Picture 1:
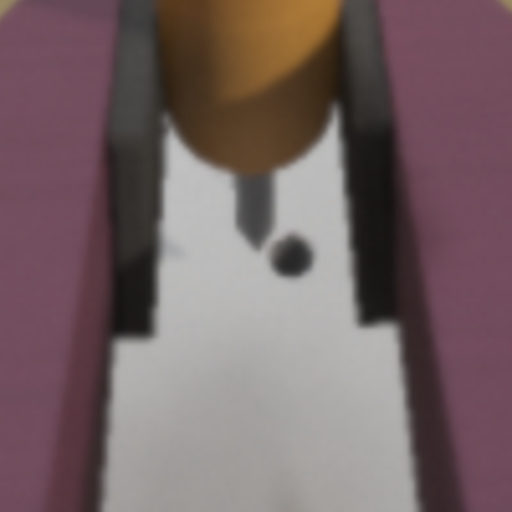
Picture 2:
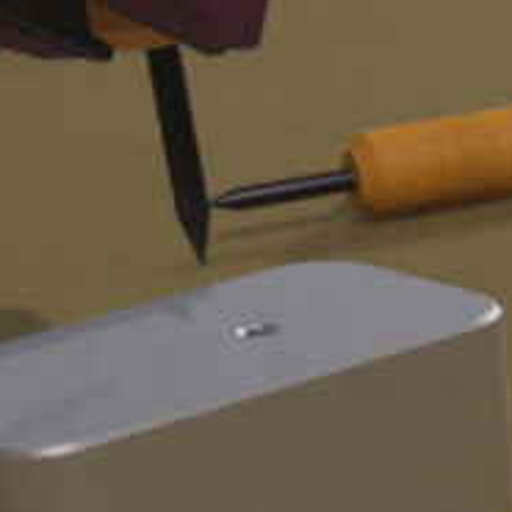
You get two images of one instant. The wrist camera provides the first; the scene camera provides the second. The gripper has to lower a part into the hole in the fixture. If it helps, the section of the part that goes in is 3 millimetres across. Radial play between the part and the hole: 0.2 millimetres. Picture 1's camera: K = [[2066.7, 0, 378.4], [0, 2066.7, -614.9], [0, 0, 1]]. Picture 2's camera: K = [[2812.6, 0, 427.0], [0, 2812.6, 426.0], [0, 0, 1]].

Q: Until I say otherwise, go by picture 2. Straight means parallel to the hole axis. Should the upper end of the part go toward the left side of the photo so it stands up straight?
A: No

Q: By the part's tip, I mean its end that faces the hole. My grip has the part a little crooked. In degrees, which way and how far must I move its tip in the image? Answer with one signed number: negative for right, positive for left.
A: 4°

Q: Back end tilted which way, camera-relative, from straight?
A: Away from the camera.

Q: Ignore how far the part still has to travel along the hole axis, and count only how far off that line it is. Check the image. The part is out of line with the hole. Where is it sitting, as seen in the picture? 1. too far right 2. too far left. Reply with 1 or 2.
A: 2

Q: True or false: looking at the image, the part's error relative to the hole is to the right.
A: False

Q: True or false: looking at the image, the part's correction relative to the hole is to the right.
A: True
